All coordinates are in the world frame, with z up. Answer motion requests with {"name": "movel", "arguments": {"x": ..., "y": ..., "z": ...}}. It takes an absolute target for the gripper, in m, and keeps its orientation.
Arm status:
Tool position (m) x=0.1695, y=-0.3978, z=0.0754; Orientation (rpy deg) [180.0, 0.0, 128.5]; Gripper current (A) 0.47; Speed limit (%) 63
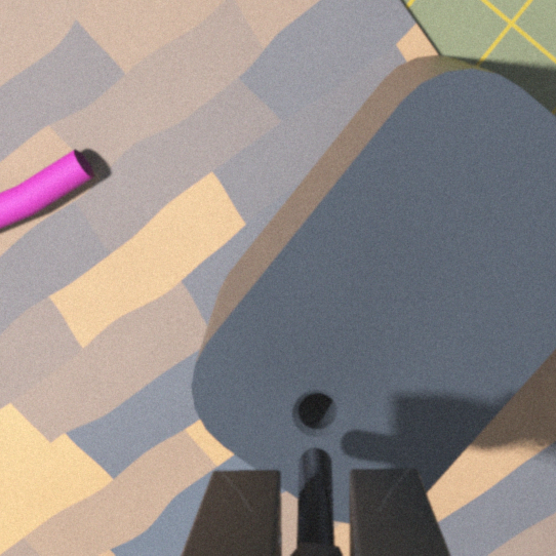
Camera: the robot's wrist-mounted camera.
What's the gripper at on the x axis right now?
0.1695 m
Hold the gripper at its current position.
{"name": "movel", "arguments": {"x": 0.1695, "y": -0.3978, "z": 0.0754}}
